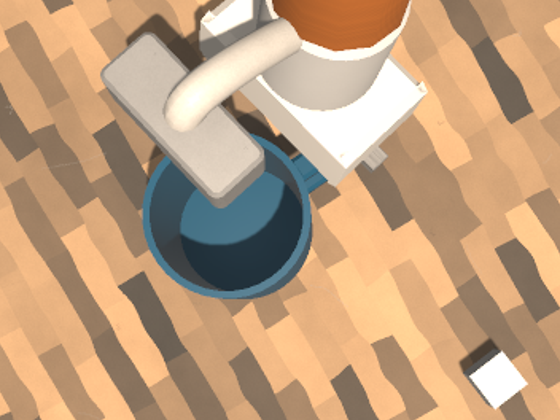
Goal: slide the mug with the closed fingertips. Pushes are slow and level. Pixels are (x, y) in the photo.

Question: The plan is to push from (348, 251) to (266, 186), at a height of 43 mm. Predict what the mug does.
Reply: It slides, and turns counterclockwise by about 40° (seen from above).
